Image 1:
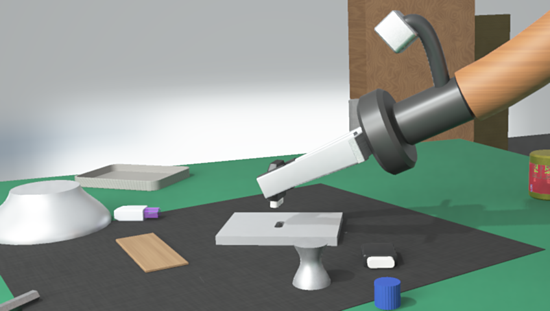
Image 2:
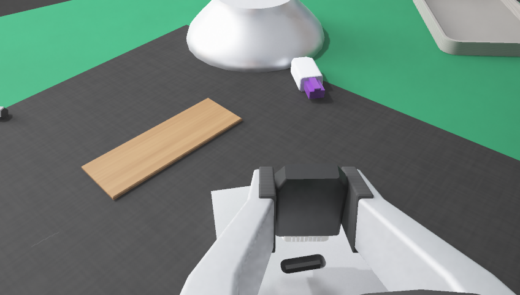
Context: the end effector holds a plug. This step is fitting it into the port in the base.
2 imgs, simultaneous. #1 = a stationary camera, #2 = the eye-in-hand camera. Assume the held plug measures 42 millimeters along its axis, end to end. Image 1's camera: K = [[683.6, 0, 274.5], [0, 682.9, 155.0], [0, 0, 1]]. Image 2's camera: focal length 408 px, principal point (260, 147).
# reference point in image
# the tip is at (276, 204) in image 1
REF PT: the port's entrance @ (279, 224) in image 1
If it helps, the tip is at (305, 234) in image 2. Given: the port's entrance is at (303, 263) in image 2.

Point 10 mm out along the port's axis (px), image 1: (279, 214)
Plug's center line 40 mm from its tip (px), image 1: (276, 163)
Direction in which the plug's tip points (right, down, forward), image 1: [0.00, 0.98, 0.21]
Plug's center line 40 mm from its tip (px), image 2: (311, 174)
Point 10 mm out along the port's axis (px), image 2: (304, 251)
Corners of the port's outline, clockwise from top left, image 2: (279, 260), (322, 253), (327, 267), (282, 274)
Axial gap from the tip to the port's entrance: 19.7 mm
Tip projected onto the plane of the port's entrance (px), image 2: (302, 260)
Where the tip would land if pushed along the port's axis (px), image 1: (277, 224)
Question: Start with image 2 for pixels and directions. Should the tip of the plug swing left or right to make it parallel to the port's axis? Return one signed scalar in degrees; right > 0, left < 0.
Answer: -0.3
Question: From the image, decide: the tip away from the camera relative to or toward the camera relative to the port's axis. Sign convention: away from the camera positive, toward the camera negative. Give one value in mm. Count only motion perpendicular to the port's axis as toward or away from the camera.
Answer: 1.9
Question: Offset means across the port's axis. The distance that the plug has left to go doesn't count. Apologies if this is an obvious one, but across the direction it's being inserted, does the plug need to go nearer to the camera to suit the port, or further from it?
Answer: nearer
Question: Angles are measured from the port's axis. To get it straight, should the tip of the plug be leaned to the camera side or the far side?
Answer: Lean it 3.0° to the camera side.
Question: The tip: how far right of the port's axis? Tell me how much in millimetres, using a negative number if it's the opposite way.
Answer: -0.5
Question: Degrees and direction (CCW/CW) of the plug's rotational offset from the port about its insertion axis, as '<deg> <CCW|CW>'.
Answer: 10.2 CW
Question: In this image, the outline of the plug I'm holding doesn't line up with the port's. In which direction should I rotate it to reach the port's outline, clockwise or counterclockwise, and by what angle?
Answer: Counterclockwise, 10.2°.
